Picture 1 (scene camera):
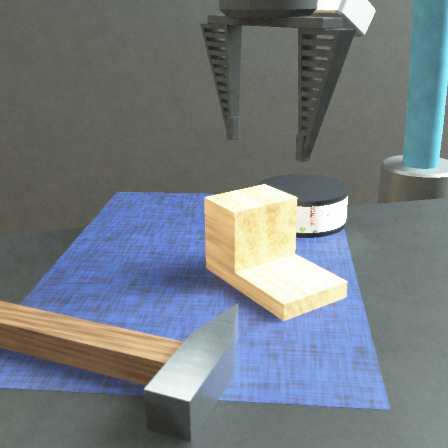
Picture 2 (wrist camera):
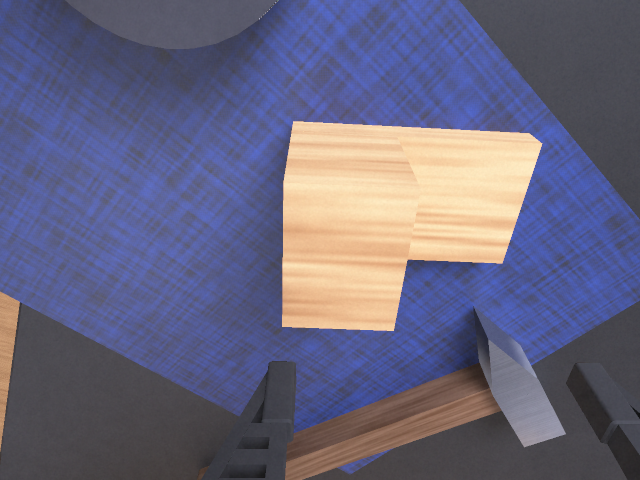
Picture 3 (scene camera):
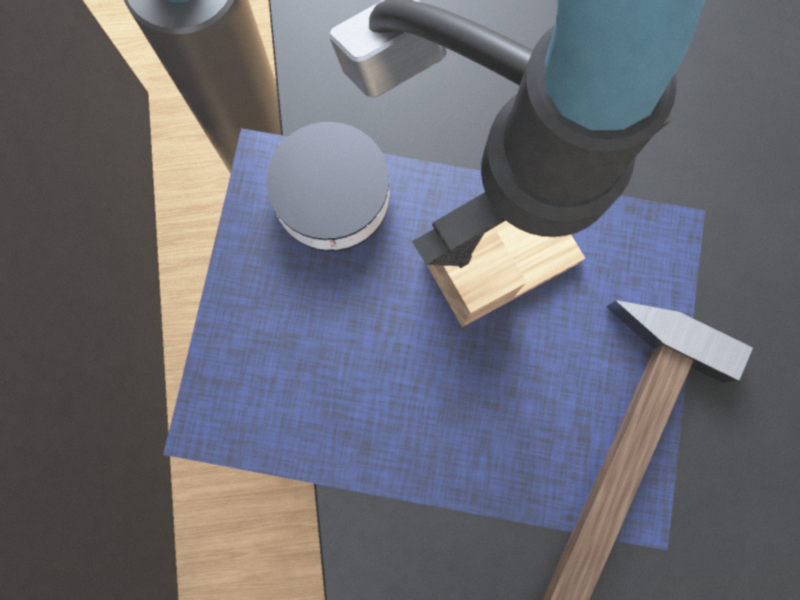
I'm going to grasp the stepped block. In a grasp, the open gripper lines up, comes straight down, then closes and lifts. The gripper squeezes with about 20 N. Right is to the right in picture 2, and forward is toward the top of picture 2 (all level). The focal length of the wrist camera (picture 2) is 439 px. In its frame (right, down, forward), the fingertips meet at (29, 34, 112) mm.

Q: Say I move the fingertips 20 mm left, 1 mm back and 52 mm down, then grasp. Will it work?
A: Yes
